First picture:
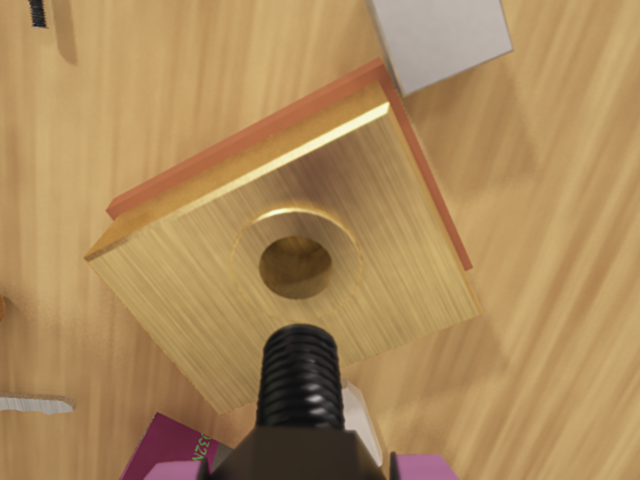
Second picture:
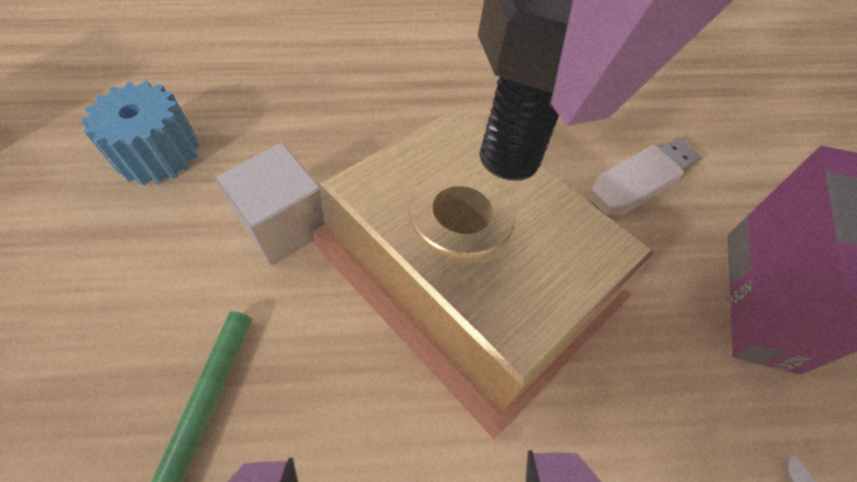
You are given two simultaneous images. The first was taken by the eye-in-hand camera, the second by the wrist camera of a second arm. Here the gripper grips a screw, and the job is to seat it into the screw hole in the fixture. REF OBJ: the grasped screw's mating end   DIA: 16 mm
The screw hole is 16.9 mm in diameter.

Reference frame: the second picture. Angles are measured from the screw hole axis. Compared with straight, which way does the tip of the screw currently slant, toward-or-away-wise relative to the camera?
Toward the camera

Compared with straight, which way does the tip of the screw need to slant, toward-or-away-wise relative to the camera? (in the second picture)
Away from the camera

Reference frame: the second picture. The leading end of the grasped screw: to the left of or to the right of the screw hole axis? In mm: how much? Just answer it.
right, 8 mm

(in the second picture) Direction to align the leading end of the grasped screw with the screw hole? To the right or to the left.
left

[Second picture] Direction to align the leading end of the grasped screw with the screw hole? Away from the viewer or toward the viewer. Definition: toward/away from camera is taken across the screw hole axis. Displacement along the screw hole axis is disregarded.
toward

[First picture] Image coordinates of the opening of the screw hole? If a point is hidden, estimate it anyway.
[296, 269]

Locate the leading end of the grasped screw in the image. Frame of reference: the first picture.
[300, 351]

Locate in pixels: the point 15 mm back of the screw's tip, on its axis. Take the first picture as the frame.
[300, 407]

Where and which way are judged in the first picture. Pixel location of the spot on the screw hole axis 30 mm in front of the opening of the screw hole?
[287, 360]

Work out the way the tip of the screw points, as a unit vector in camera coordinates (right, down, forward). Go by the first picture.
[-0.03, -0.49, 0.87]

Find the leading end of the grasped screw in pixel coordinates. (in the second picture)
[509, 160]

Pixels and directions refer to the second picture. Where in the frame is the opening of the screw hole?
[462, 209]

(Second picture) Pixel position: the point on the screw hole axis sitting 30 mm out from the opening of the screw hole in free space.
[483, 125]

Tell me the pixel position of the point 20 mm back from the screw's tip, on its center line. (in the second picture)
[530, 94]

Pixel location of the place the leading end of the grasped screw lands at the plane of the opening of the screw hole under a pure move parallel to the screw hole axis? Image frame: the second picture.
[496, 199]

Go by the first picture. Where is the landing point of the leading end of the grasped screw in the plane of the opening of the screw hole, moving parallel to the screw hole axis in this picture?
[303, 306]

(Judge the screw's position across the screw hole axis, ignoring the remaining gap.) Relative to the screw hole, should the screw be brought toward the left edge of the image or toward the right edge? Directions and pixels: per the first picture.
It should be brought toward the left edge.

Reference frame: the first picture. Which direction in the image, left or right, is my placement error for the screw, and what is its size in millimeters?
Right, 2 mm
